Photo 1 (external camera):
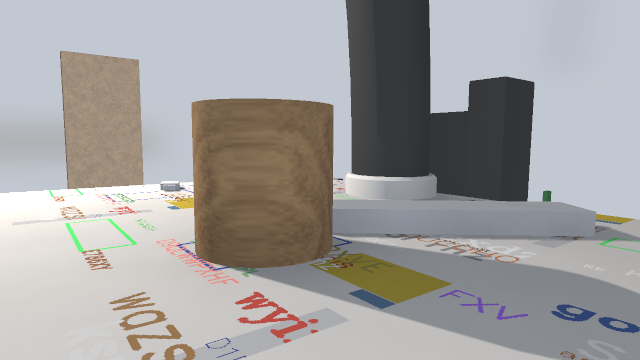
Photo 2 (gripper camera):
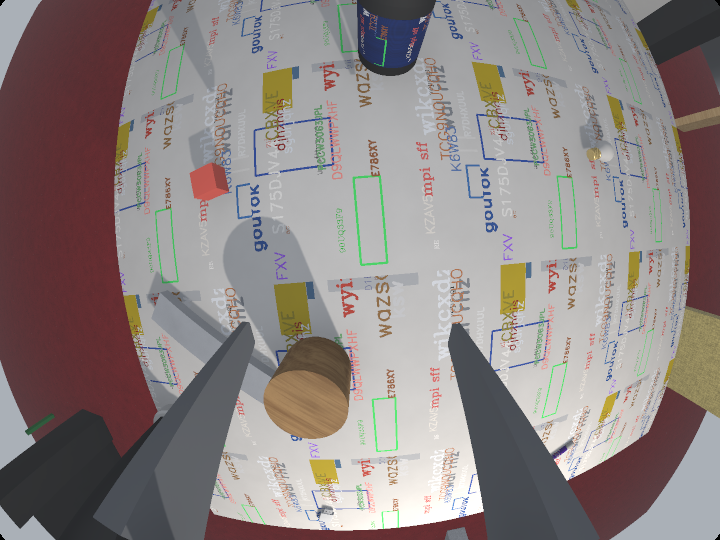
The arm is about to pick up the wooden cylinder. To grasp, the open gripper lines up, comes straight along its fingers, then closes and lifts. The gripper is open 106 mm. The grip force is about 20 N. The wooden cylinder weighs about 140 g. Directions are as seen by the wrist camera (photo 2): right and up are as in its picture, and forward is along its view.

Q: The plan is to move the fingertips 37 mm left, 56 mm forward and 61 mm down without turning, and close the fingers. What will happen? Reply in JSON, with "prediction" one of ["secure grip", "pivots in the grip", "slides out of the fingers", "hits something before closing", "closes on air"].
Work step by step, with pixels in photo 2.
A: Open fingertips: (241, 386) and (373, 394)
Their height above the table: 63 mm
Way in: clear.
The fingers overlap it by 9 mm from their tips.
Width at the pads: 66 mm
Once gripped, the pads press on it head-on.
Weight: about 140 g
Center of mass: (312, 385)
The pads can hold that.
Answer: {"prediction": "secure grip"}
